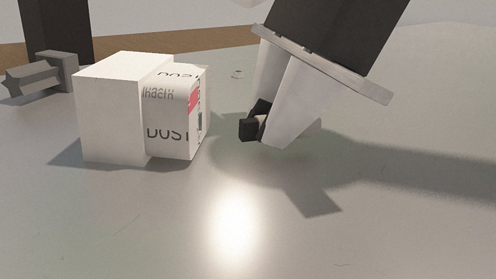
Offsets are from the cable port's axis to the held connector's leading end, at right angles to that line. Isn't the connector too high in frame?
No

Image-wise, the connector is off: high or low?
Low

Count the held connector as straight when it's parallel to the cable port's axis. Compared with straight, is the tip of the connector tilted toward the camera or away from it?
The tip is tilted 25° toward the camera.

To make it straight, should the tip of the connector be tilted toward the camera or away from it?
The tip should be tilted 25° away from the camera.

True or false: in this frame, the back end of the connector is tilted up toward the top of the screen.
True

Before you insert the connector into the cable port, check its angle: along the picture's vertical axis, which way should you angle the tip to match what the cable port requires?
Up
